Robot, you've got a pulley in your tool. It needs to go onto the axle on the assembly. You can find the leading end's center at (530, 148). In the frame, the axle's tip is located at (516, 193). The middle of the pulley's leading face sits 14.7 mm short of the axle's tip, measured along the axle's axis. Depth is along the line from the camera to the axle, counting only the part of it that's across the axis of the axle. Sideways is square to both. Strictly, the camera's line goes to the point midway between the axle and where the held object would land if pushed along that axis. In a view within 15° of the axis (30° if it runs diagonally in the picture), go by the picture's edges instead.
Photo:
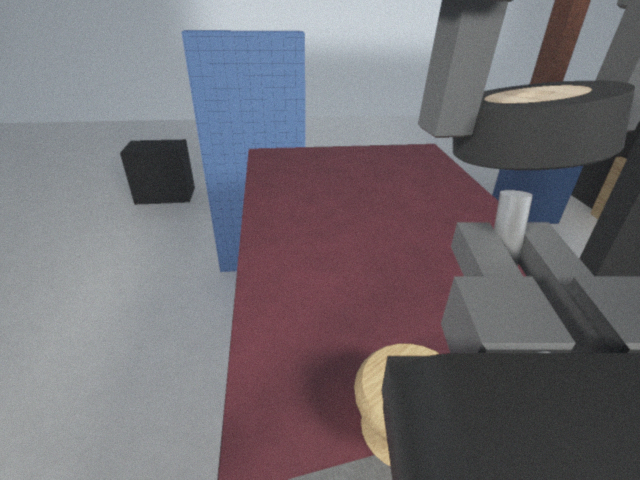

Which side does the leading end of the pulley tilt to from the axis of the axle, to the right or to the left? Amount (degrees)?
5° right

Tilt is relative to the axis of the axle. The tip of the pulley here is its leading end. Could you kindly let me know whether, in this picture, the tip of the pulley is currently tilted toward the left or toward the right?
The tip is tilted toward the right.

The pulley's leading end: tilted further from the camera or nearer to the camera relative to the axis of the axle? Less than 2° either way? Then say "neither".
further

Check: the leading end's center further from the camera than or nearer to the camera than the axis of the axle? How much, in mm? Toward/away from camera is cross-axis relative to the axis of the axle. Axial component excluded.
1.0 mm nearer

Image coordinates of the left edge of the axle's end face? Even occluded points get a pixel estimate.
(500, 192)

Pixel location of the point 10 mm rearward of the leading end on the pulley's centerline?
(533, 115)

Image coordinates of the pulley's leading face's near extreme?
(527, 171)

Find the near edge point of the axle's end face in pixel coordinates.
(515, 196)

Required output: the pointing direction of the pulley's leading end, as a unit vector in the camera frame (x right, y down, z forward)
[0.15, 0.89, 0.43]

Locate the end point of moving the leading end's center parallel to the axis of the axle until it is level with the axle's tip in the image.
(521, 195)

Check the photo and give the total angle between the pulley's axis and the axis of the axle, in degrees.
10
